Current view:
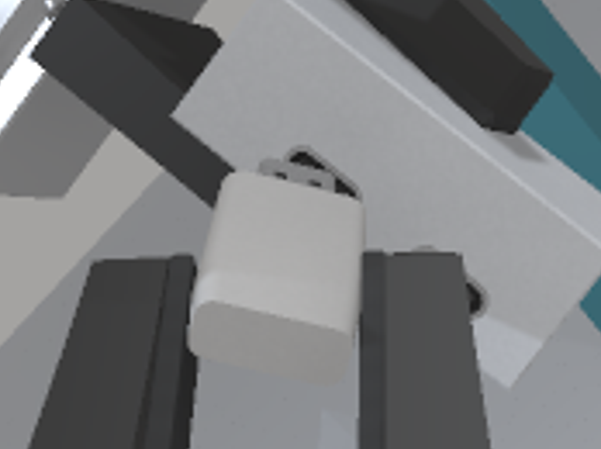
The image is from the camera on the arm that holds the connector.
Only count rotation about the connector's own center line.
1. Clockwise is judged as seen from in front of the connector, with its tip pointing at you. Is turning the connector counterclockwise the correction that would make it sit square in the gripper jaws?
No

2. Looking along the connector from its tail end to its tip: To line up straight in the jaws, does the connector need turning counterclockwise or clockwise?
Counterclockwise

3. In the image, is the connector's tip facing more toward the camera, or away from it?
Away

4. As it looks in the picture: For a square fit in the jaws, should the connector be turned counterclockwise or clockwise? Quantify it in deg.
Counterclockwise, 17°
